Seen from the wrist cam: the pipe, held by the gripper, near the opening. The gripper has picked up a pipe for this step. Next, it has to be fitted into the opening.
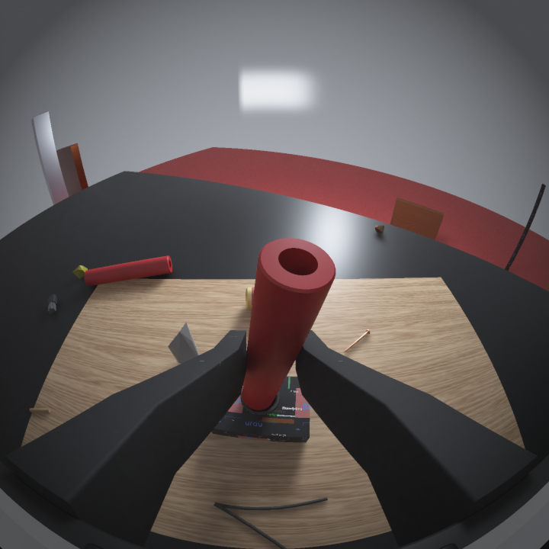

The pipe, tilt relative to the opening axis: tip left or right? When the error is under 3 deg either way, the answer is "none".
left
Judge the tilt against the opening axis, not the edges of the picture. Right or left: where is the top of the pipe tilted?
right
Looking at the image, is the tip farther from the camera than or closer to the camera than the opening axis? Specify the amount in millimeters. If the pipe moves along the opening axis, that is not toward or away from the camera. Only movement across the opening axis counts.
farther, 0.5 mm
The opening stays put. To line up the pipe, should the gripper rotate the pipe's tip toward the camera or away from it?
Rotate the tip 5.8° toward the camera.
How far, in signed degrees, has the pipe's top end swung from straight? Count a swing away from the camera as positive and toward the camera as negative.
-5.8°
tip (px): [257, 395]
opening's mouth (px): [260, 396]
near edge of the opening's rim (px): [262, 411]
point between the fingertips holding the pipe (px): [271, 350]
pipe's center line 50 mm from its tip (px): [265, 371]
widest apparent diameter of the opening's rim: 32 px
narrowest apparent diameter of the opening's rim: 28 px
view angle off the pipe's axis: 16.9 deg
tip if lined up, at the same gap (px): [260, 395]
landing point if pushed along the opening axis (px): [258, 396]
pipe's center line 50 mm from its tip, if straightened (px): [254, 365]
